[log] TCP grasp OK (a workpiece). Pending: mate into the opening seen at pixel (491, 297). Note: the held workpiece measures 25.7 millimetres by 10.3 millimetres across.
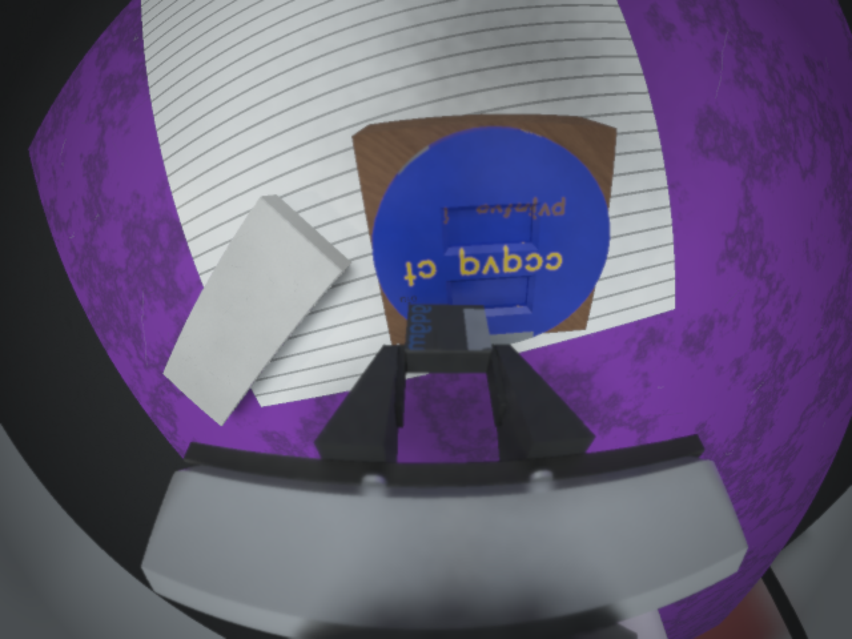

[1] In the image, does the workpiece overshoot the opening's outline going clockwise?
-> Yes.

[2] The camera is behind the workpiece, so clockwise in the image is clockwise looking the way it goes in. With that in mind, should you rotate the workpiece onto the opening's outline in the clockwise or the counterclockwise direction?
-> Rotate it in the counterclockwise direction.

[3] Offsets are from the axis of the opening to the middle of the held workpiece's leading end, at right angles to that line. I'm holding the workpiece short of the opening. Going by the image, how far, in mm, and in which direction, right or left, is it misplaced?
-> 17 mm, left

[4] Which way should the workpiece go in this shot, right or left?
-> It should go right.
